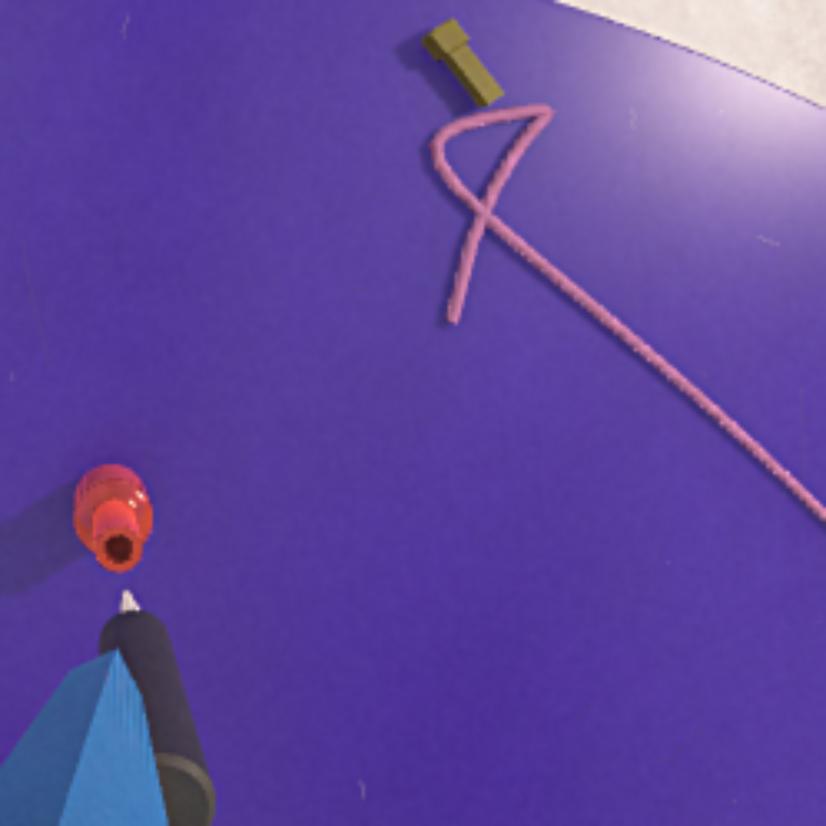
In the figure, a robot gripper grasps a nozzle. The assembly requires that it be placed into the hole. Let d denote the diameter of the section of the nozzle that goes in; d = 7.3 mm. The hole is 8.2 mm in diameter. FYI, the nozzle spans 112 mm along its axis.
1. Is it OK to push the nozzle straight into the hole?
Not yet. Swing the nozzle's tail end 2° toward the bottom of the picture, pivoting on its tip. Move the nozzle 2 mm toward the bottom of the picture. Then guide it straight in.

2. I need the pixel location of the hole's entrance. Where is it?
(118, 549)

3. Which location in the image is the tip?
(126, 594)

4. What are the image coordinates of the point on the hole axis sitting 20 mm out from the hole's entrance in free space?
(121, 566)

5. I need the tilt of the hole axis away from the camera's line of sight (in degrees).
13°

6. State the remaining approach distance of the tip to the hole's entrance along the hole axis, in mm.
Hard to tell when looking along the axis: about 31 to 59 mm. A look from the side would settle it.

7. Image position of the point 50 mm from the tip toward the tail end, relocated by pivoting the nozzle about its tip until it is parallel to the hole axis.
(140, 669)

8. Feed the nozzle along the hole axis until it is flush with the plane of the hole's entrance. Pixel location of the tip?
(117, 542)
